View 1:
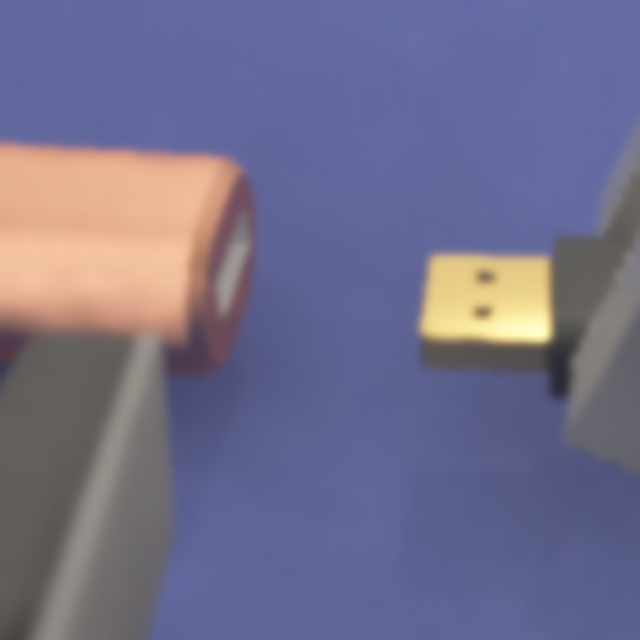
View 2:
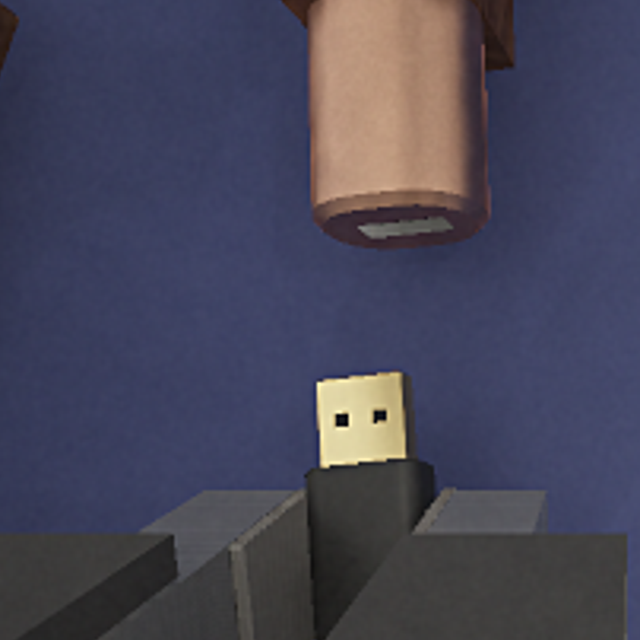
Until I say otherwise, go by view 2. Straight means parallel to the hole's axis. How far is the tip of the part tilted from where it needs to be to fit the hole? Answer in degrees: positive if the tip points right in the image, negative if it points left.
-2°

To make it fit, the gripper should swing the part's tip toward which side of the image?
Right

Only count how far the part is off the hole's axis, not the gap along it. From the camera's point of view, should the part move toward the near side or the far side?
Toward the near side.

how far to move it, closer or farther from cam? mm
closer, 1.5 mm

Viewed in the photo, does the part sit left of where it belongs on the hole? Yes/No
Yes

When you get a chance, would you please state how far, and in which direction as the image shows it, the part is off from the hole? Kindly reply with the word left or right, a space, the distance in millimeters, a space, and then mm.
left 6.1 mm
